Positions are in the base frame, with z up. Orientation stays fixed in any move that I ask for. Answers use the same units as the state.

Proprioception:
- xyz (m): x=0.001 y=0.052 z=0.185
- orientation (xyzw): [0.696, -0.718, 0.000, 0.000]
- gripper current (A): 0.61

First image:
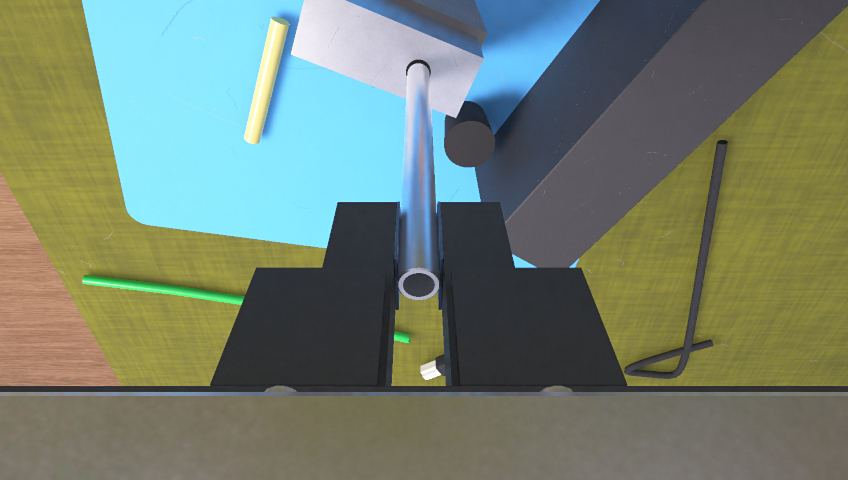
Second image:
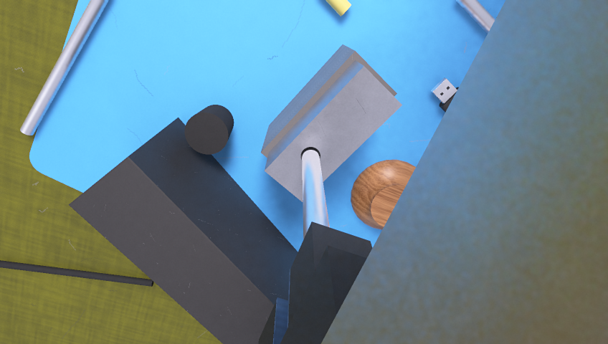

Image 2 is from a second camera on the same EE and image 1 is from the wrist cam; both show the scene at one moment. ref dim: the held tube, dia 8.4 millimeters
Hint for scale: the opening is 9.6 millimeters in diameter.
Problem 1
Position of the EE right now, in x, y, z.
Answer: x=0.001 y=0.052 z=0.185
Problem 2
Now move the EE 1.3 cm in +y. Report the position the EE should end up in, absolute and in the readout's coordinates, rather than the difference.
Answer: x=0.001 y=0.065 z=0.185
